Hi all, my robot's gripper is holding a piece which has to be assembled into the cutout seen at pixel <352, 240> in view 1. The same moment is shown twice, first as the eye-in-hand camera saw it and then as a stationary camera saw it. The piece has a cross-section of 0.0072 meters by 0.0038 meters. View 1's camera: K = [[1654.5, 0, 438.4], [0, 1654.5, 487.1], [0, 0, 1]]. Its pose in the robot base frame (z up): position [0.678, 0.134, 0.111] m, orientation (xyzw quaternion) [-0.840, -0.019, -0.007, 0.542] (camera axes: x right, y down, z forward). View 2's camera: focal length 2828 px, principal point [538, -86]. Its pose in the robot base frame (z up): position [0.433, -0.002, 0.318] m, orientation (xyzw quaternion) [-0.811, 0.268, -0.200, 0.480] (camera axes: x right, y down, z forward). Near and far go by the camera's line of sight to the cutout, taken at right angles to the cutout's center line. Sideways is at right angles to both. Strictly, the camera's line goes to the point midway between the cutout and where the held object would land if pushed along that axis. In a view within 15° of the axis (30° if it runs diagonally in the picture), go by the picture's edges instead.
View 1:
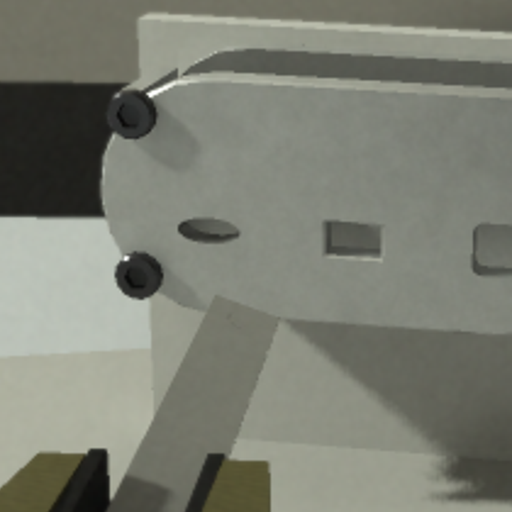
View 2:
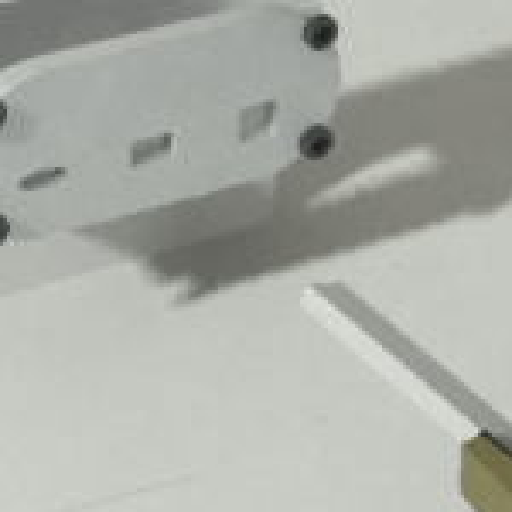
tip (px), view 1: [242, 322]
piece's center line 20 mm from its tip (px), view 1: [213, 388]
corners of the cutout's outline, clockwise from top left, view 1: [324, 222], [381, 226], [380, 259], [324, 255]
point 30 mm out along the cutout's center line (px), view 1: [310, 305]
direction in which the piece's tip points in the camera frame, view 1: [0.03, -0.41, 0.91]
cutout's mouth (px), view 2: [153, 150]
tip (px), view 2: [321, 293]
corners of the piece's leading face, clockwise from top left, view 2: [307, 283], [341, 282], [334, 303], [300, 304]
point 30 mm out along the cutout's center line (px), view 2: [230, 234]
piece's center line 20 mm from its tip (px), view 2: [394, 355]
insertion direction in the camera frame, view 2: [-0.54, -0.42, 0.73]
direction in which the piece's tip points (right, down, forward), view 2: [-0.62, -0.39, 0.68]
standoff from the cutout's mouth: 62.7 mm
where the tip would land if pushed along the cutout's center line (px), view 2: [150, 110]
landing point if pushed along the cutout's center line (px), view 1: [349, 181]
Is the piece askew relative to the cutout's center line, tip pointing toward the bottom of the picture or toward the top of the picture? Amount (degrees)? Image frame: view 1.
0 degrees
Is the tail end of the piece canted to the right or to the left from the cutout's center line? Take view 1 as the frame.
right
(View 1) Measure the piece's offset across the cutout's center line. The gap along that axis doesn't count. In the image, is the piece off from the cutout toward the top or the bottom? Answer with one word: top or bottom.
top
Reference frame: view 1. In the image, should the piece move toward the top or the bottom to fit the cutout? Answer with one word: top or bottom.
bottom
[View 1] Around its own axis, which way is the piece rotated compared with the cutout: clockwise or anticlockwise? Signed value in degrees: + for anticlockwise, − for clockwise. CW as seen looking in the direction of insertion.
-19
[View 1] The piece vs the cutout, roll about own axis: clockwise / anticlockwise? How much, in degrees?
19 degrees clockwise
